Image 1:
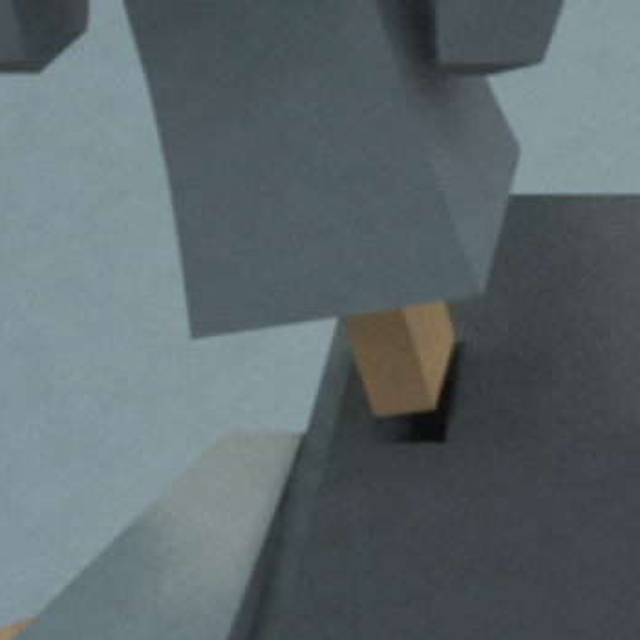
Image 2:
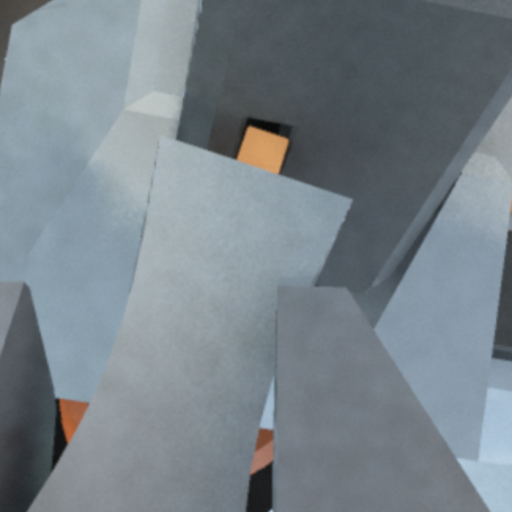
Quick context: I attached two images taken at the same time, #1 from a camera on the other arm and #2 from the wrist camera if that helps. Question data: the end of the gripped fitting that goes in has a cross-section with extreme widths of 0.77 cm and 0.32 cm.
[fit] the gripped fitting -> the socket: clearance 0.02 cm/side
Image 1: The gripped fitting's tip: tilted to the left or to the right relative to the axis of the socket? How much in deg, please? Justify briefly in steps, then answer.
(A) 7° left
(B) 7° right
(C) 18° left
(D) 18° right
Tip at (416, 377)
10 mm back along its center line: (361, 200)
If it were straight, that would be at (390, 212)
The difference has a component of 27.4 px to the left
At about 20.79 px/mm, that's 27.4 / 20.79 = 1.3 mm
Its tail end leans asin(1.3 / 10) = 7° that way, so its tip points to the right
Final answer: B

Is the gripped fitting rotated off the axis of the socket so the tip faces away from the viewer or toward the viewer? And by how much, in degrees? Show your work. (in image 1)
If it were straight, the gripped fitting would be seen about 53° from end-on
It's seen about 64° from end-on
Its tail end leans 64 - 53 = 11° away from the viewer, so its tip points toward the viewer
Final answer: Toward, 11°

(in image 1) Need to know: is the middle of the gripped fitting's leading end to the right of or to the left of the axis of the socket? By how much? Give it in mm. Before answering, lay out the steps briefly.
Tip at (416, 377), socket at (420, 390)
Gap along the axis ≈ 1.0 mm
Pushed straight in, it lands at (419, 392)
Its miss has a component of 1.4 px to the left
Scale that way ≈ 18.64 px/mm
Offset = 1.4 / 18.64 = 0.1 mm
Final answer: Left, 0.1 mm

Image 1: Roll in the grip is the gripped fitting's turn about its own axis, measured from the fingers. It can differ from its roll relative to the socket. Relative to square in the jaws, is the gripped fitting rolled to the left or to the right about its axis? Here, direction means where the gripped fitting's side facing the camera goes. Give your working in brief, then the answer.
Across its tip, its midline runs from (388, 382) to (445, 373)
Square in the fingers, that would run from (388, 384) to (445, 370)
So it's rolled about 12° to the left
Final answer: Left
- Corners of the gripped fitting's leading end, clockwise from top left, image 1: (400, 348), (454, 340), (434, 410), (375, 418)
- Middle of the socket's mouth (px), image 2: (261, 151)
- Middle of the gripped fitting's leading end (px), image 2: (258, 163)
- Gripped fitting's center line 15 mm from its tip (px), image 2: (208, 319)
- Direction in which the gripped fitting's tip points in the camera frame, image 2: [0.23, -0.83, 0.51]
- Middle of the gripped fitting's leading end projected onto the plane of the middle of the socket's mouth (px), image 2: (260, 152)
